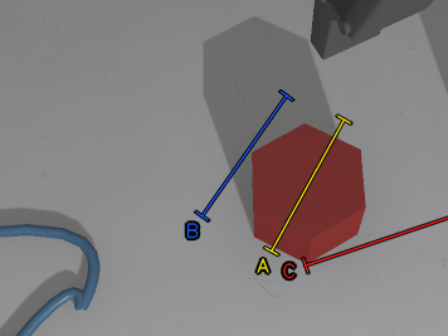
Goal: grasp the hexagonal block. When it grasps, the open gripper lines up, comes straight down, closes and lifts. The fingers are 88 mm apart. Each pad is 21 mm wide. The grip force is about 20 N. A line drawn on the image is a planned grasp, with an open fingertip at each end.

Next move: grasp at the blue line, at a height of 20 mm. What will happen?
A finger catches its edge, and pushes it aside.
